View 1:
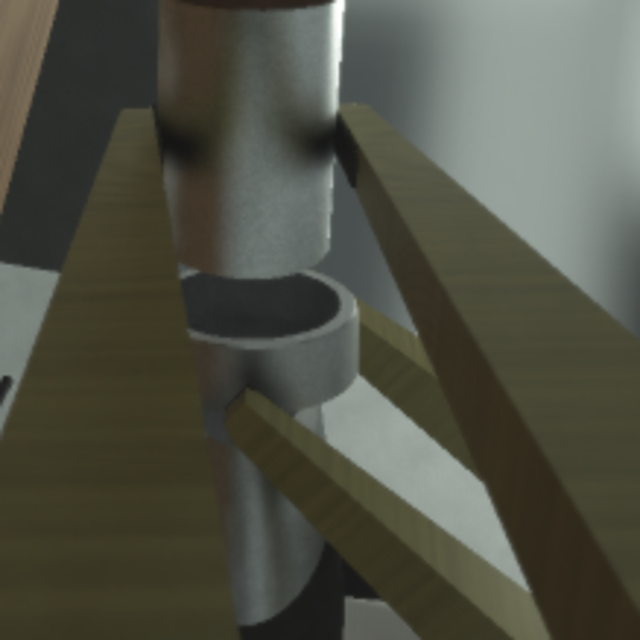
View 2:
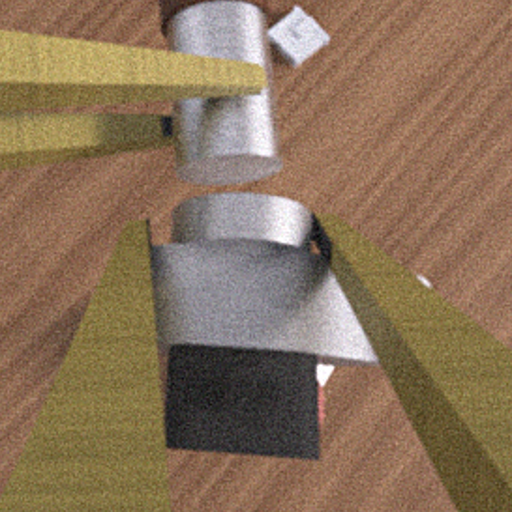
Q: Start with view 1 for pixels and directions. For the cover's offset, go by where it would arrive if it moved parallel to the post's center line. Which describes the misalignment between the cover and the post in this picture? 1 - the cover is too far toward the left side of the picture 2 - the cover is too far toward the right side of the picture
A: 2

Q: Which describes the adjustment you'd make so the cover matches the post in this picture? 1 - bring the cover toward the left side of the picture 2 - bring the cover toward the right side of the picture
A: 1

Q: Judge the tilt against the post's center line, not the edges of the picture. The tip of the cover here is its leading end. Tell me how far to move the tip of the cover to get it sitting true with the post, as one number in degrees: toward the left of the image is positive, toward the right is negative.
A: -4°

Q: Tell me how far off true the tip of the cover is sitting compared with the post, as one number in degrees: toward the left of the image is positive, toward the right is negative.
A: 4°

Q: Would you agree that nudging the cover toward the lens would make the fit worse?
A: No

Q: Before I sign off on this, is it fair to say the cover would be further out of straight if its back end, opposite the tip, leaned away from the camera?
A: No

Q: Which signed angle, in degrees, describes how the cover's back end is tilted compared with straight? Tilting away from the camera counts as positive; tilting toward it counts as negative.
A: -7°
